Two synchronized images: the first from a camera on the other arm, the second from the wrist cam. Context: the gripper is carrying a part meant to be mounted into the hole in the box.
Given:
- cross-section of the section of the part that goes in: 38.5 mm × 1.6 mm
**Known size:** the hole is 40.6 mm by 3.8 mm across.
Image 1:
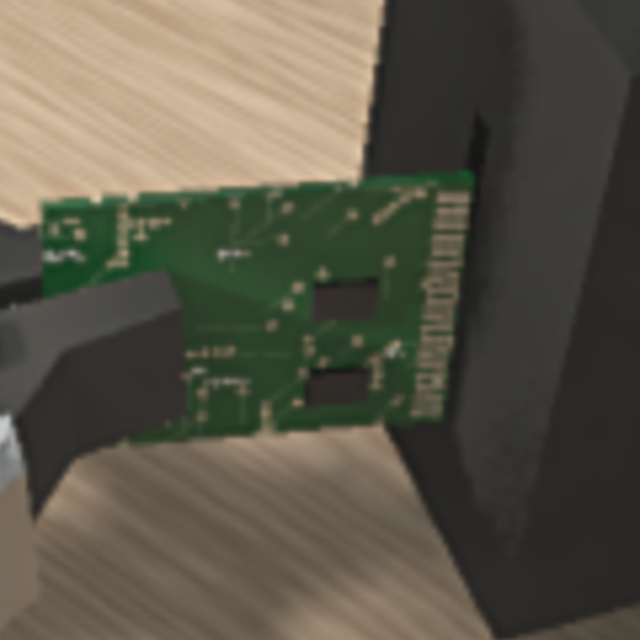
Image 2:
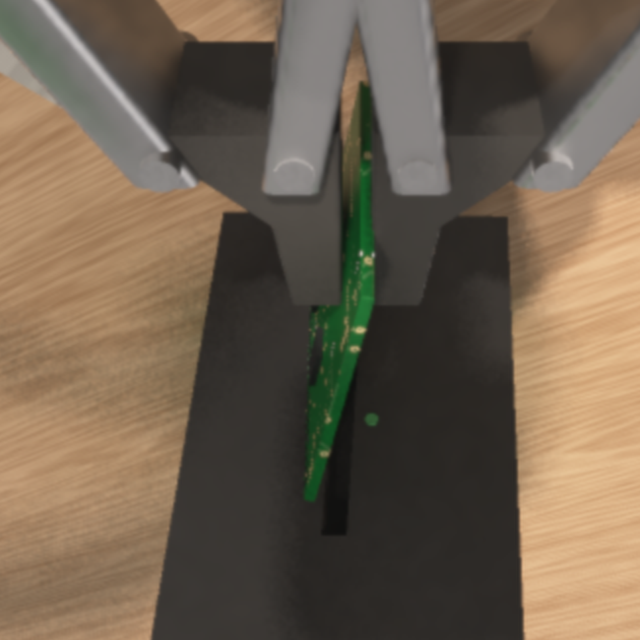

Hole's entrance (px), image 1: (459, 249)
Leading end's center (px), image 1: (456, 301)
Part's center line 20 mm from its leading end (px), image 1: (287, 313)
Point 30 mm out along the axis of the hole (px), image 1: (218, 302)
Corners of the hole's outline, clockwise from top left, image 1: (475, 109), (490, 131), (444, 376), (431, 354)
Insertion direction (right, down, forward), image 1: [0.94, -0.16, 0.29]
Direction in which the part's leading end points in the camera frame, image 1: [0.99, -0.05, 0.13]
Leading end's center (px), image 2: (312, 394)
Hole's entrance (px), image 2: (342, 419)
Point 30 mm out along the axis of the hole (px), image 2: (333, 300)
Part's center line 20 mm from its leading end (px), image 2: (331, 317)
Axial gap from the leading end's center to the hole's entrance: 2 mm
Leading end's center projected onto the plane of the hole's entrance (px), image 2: (312, 401)
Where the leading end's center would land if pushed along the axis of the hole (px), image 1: (473, 297)
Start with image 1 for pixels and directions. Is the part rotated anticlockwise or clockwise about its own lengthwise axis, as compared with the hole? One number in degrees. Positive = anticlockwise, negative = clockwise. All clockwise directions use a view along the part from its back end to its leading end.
3
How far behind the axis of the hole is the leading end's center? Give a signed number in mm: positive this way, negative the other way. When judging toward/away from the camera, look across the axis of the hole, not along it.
-1
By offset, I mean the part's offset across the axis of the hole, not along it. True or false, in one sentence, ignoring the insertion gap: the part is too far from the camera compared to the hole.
False, it is not too far from the camera.
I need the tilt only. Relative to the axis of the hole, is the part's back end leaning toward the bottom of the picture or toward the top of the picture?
Up
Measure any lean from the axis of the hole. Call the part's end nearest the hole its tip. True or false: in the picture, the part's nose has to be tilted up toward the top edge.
True
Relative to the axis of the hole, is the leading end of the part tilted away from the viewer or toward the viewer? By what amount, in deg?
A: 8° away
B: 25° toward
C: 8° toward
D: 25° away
C
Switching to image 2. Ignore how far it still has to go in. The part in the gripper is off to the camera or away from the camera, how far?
Away from the camera, 4 mm.
